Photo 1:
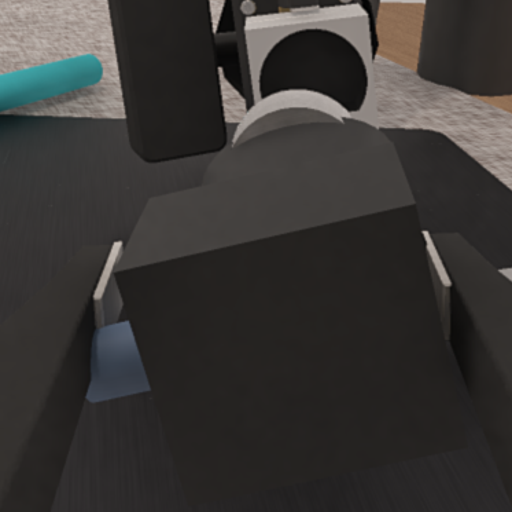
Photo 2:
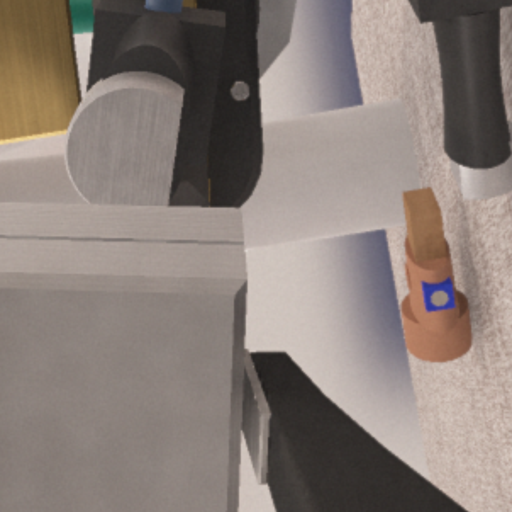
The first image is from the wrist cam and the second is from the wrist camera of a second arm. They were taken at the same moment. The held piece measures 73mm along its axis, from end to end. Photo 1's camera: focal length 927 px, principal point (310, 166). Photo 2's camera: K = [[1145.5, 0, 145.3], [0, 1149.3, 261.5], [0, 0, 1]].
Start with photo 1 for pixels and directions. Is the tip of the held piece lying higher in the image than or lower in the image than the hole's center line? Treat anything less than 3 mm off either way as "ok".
ok
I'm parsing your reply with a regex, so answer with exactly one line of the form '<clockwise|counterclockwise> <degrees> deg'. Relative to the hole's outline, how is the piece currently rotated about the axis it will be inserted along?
counterclockwise 7 deg
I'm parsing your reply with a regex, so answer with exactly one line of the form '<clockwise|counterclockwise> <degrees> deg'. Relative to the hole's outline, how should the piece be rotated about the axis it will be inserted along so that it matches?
clockwise 7 deg
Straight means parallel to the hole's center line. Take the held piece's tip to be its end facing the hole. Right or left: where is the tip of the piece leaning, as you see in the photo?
right
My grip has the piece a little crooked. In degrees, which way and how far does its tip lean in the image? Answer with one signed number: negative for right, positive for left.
-2°
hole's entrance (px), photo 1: (313, 83)
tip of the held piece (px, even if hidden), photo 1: (297, 153)
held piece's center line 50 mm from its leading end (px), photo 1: (297, 266)
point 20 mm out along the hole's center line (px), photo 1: (318, 101)
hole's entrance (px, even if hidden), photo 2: (103, 333)
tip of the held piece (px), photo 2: (134, 155)
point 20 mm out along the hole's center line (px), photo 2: (118, 275)
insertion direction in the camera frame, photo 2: [-0.06, 0.30, -0.95]
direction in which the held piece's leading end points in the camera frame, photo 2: [-0.06, 0.34, -0.94]
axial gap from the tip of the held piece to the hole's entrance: 62.1 mm
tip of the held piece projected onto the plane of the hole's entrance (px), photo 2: (95, 281)
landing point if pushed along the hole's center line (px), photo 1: (288, 82)
